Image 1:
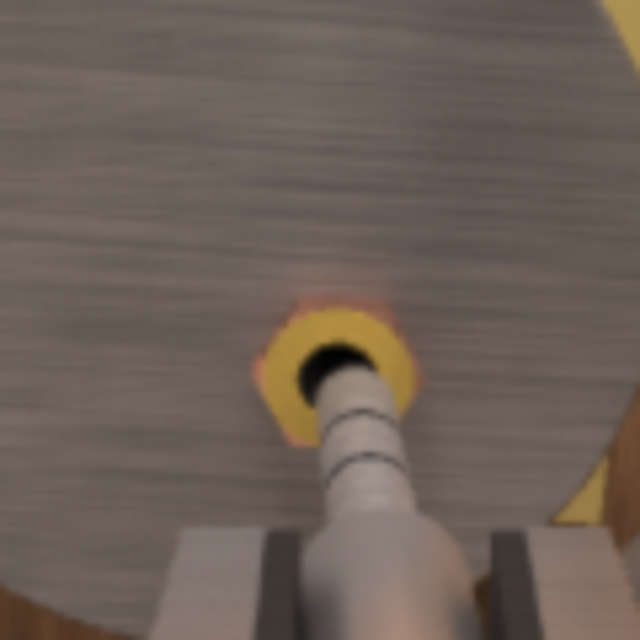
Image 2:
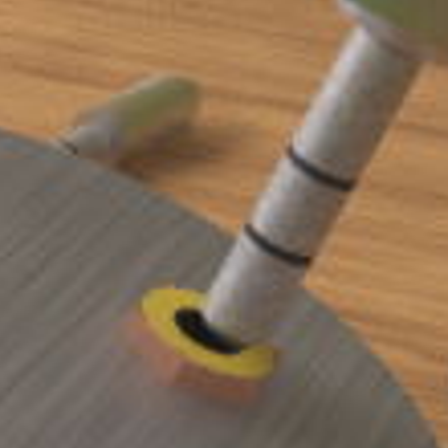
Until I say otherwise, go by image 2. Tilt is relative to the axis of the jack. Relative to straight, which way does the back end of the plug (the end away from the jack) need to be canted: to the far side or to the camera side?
Camera side

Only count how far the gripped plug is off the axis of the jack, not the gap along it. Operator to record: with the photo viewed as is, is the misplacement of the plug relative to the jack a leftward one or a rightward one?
Rightward

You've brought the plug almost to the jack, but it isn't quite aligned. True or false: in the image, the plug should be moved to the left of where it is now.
True

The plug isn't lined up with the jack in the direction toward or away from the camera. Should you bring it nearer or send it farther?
Nearer

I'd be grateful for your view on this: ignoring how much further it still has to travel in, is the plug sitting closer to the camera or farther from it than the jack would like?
farther

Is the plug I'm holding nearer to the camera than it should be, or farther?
It's farther than it should be.
